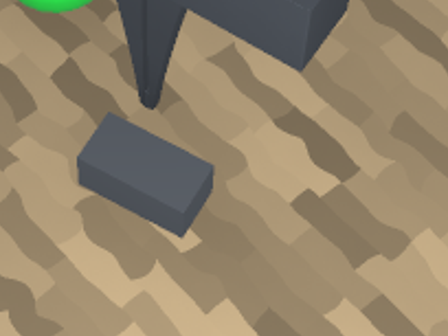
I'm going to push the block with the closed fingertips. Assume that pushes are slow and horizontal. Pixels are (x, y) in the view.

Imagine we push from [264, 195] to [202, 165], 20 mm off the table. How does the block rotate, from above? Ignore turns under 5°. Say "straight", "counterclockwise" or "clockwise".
counterclockwise
